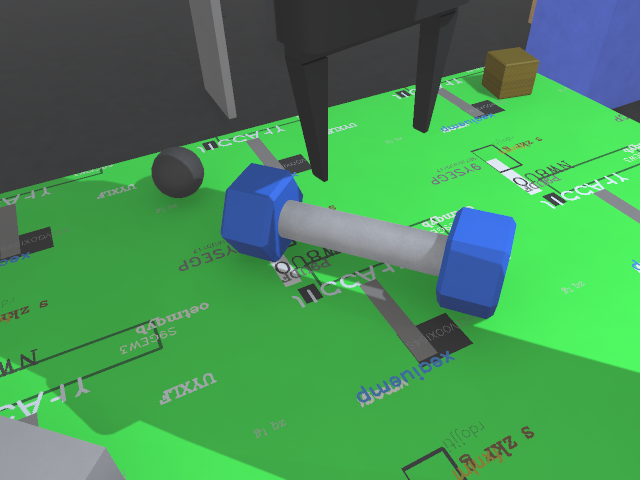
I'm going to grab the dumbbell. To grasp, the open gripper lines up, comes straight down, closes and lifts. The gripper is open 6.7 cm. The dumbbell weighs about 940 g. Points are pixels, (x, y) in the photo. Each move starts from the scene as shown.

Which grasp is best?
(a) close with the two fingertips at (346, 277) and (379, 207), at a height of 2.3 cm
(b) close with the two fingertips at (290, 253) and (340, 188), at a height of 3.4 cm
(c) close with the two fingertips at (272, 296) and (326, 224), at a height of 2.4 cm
(a)
